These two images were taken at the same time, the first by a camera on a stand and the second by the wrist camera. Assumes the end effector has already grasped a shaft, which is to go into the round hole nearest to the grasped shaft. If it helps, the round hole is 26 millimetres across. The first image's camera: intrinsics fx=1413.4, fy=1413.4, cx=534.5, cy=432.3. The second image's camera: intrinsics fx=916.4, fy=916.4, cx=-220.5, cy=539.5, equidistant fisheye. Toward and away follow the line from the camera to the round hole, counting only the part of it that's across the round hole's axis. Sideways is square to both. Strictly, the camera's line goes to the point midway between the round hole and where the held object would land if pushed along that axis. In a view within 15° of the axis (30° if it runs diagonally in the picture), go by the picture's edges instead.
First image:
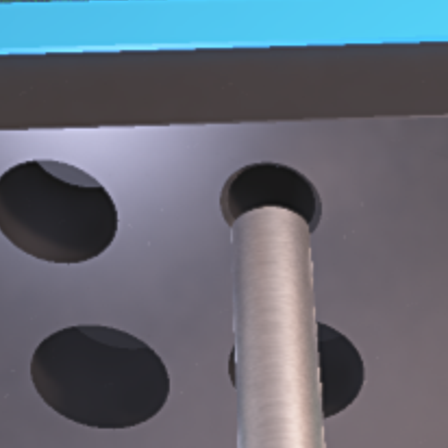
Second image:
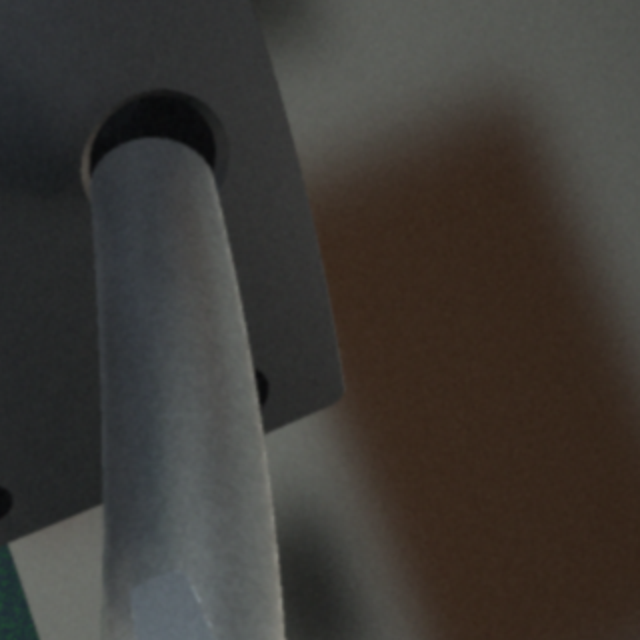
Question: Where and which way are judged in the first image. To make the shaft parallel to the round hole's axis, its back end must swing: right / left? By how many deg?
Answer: left, 9°
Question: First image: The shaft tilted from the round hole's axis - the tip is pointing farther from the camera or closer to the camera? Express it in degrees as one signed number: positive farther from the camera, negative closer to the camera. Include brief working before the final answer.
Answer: If it were straight, the shaft would be seen about 34° from end-on
It's seen about 50° from end-on
Its back end leans 50 - 34 = 16° farther from the camera, so its tip points closer to the camera
=> -16
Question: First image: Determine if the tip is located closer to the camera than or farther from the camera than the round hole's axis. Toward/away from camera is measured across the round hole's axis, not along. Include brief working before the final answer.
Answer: The first image: tip at [269, 227], round hole at [271, 206]
The second image: tip at [151, 183], round hole at [157, 164]
Let g be the gap along the axis, d the offset away from the first image's camera, and s the offset to the right in the first image
s ≈ 0.7 mm
In the first image it looks 6.3 mm out along the axis: 0.55 g + 0.83 d = 6.3
In the second image it looks 2.0 mm out along the axis: 0.53 g - 0.47 d + 0.71 s = 2.0
Solving: g = 6.0 mm, d = 3.6 mm
=> farther
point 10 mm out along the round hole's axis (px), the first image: [268, 224]
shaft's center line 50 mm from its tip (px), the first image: [277, 367]
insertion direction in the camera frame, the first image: [-0.05, -0.67, 0.74]
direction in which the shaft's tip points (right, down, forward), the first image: [-0.14, -0.85, 0.51]
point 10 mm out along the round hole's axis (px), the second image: [177, 186]
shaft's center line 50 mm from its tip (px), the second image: [178, 392]
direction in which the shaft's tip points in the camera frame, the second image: [0.19, -0.85, 0.49]
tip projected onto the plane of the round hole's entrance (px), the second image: [140, 170]
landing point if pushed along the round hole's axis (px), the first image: [271, 216]
